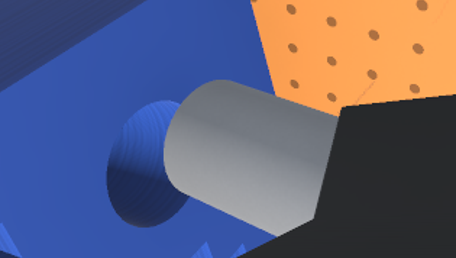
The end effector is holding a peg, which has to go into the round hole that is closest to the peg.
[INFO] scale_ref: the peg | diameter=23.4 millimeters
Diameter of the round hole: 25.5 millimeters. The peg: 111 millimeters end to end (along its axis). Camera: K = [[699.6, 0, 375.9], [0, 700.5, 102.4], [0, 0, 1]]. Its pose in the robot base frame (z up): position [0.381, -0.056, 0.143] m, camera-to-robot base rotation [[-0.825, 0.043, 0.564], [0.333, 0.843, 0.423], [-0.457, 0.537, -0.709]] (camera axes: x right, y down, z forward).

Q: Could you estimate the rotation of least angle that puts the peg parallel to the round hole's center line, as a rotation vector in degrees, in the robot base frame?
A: [-1, -7, 4]
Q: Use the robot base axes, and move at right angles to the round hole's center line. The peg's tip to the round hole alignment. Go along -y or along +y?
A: +y
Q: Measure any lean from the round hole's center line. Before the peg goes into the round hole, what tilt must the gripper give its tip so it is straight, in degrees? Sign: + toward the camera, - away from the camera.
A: +2.1°
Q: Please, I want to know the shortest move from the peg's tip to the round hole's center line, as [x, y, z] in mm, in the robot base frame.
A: [1.0, 4.4, 6.0]
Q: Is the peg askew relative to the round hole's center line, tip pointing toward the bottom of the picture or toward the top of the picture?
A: Up
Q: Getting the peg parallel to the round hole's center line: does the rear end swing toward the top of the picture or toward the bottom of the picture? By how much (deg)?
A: 7.3 degrees up
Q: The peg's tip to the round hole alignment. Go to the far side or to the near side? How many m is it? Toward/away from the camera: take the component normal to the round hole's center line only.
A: 0.0010 m to the near side
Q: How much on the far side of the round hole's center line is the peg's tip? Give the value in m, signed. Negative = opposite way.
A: 0.0010
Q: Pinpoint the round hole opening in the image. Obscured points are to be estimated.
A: (158, 164)
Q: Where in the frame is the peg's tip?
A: (206, 136)
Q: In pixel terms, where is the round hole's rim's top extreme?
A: (175, 102)
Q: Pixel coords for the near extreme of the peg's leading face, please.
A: (169, 125)
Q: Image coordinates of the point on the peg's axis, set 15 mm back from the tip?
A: (264, 158)
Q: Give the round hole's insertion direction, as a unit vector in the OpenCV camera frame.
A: [-0.88, -0.14, 0.46]
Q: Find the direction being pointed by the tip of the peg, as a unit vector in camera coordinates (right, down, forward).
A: [-0.83, -0.26, 0.50]
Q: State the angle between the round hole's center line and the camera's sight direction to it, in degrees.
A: 46.9
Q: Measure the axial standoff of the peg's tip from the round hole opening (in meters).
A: 0.0092
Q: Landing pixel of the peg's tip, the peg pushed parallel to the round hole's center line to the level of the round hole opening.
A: (171, 128)
